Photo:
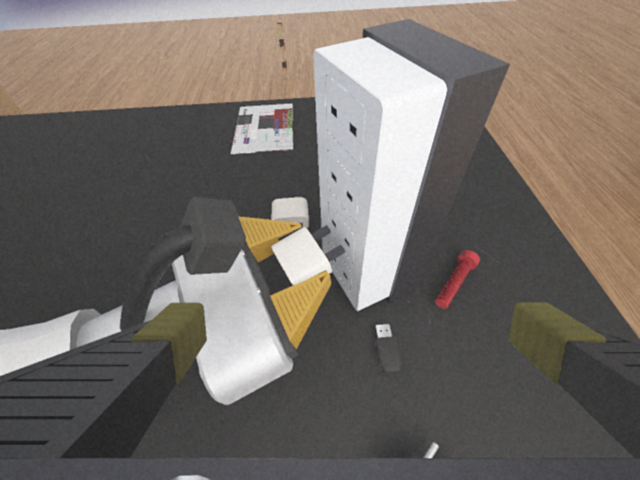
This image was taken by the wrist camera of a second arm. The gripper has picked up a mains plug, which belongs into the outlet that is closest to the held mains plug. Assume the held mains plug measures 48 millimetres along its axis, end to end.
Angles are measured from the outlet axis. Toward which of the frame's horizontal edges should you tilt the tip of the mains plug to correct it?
Toward the bottom edge
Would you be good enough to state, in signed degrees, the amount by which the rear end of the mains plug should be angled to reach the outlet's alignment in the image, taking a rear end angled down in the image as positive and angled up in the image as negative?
-9°
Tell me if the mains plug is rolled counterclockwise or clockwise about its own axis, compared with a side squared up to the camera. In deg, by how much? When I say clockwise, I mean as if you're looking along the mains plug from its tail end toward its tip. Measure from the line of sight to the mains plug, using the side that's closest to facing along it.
28° counterclockwise
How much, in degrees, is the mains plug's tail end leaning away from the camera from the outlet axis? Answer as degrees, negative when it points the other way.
8
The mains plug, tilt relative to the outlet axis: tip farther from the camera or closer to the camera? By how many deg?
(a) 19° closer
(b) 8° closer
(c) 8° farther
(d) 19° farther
b
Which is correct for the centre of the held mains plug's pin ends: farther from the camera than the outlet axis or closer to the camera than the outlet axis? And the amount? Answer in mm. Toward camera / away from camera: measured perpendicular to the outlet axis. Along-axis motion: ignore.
Can't tell exactly from this view: somewhere between 5.0 mm closer and 6.0 mm farther. I'd look again from closer, or from another side.
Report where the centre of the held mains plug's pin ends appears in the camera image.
(336, 238)
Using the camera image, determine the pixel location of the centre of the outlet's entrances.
(340, 232)
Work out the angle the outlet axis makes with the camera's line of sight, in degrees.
72
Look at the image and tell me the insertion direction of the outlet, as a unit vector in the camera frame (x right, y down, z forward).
[0.90, -0.36, 0.25]
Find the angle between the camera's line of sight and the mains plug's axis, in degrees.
80
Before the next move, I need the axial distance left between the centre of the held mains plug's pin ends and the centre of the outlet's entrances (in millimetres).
3.9
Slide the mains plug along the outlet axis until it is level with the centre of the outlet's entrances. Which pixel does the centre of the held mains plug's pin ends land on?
(340, 236)
